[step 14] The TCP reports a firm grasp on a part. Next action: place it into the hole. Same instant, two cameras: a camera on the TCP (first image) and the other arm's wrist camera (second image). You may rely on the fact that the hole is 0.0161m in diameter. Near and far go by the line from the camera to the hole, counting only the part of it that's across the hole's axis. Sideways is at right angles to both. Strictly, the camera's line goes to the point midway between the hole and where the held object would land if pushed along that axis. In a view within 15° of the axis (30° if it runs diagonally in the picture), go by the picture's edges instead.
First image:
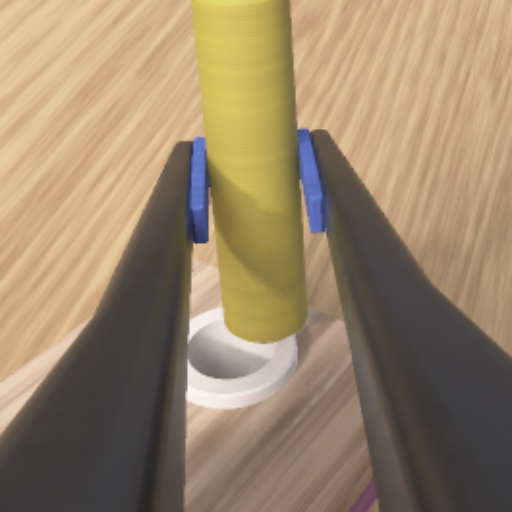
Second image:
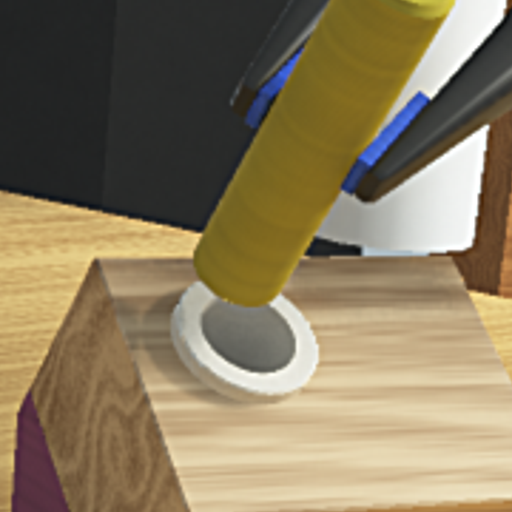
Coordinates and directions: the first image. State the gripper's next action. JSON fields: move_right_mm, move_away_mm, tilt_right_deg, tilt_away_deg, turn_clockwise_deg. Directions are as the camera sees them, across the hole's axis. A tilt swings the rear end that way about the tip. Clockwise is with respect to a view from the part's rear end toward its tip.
{"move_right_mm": -6.6, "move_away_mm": 1.8, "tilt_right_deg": 0, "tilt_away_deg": 0, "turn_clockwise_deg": 0}
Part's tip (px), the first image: (266, 319)
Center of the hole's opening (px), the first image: (231, 346)
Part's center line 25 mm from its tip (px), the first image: (256, 196)
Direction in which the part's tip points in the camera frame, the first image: [0.05, 0.92, 0.38]
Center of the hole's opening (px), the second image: (248, 332)
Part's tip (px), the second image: (234, 275)
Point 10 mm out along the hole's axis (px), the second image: (273, 291)
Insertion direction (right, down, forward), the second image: [-0.31, 0.58, 0.75]
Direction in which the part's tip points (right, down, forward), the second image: [-0.31, 0.58, 0.75]
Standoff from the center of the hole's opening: 6.6 mm
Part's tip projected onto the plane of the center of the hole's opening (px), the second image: (218, 302)
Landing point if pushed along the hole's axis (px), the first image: (268, 349)
